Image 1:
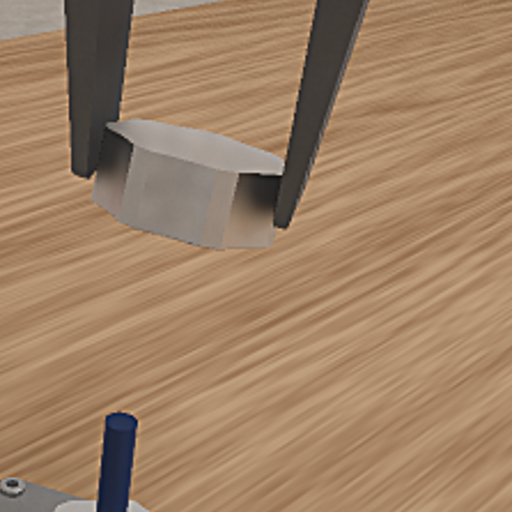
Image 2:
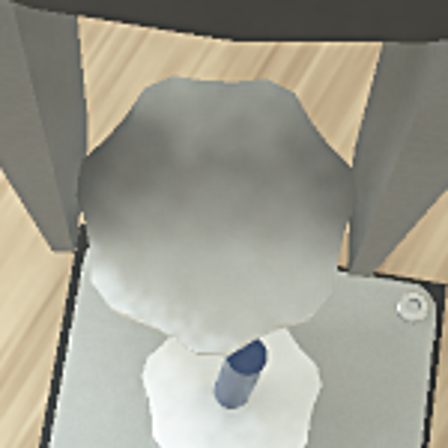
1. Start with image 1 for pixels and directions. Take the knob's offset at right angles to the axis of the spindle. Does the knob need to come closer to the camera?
No.
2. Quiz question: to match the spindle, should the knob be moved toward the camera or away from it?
Away from it
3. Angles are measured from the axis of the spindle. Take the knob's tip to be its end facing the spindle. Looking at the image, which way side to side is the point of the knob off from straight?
Left
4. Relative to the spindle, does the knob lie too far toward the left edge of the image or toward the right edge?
It lies too far toward the right edge.
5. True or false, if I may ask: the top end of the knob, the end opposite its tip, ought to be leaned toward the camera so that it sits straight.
True
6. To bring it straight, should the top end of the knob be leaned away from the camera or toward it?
Lean it 9 degrees toward the camera.
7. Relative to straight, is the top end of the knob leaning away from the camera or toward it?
It leans 9 degrees away from the camera.
